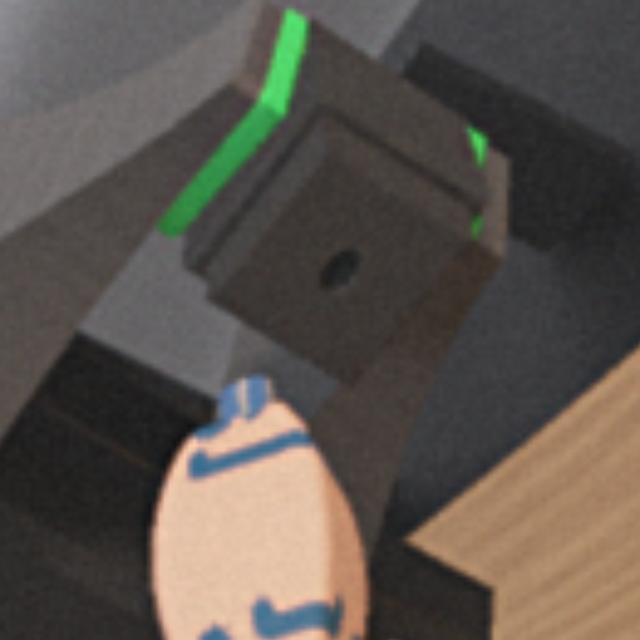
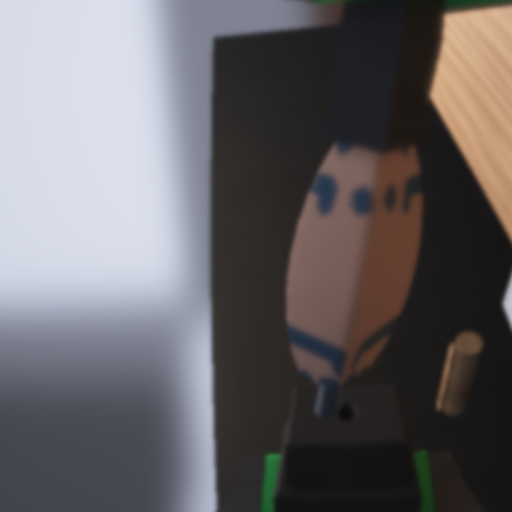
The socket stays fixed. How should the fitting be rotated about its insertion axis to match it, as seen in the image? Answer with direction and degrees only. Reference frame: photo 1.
counterclockwise 31 degrees

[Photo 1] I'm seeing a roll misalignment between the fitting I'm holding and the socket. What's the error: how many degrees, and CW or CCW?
31° CW

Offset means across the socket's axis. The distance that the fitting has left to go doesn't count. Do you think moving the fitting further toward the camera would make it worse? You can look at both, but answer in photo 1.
No

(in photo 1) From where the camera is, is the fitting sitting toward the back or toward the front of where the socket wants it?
back

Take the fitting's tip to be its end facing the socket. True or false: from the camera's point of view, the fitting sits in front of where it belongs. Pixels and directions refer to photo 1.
False

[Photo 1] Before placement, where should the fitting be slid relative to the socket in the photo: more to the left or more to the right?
It should be slid more to the right.

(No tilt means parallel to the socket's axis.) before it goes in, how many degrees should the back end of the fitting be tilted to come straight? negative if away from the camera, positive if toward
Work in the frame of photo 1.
+13°

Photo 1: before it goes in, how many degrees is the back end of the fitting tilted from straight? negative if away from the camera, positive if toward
-13°

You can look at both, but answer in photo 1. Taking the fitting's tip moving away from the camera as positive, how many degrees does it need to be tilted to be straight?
13°

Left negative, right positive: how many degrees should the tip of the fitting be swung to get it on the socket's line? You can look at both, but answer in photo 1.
3°

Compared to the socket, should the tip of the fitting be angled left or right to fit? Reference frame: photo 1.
Right.

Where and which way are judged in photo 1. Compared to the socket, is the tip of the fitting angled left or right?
Left.
